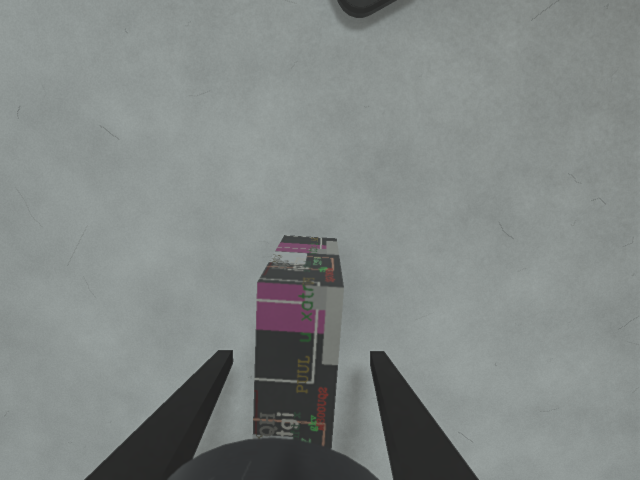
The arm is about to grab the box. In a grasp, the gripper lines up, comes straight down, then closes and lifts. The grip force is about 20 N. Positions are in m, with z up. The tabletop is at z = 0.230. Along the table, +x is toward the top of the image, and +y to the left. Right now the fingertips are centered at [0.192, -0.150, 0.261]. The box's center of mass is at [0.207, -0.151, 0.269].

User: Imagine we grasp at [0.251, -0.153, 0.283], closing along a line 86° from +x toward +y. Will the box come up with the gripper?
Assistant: No.
